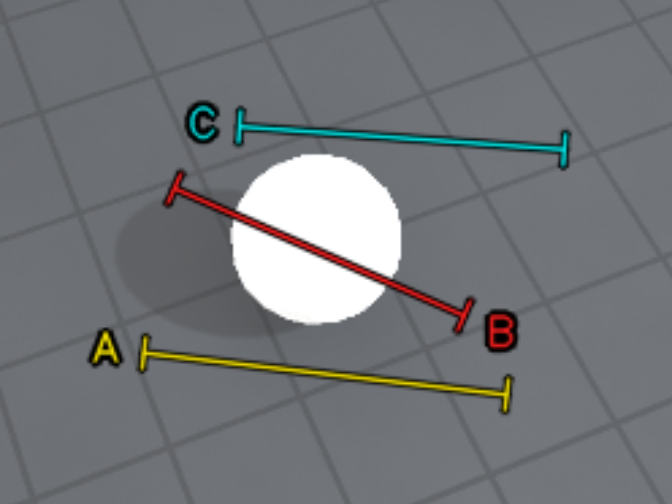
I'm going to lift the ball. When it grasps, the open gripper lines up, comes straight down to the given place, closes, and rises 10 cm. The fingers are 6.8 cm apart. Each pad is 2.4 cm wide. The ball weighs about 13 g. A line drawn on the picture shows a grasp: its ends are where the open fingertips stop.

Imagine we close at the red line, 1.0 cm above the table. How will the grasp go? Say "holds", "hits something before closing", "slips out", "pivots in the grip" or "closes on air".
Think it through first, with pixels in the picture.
Open fingertips: [174, 188] and [464, 315]
Way in: clear.
The fingers overlap it by 2.5 cm from their tips.
Width at the pads: 3.4 cm
Once gripped, the pads press on it head-on.
Weight: about 13 g
Center of mass: [315, 239], 0.2 cm horizontally from the middle of where it's gripped
The pads can hold that.
Answer: holds
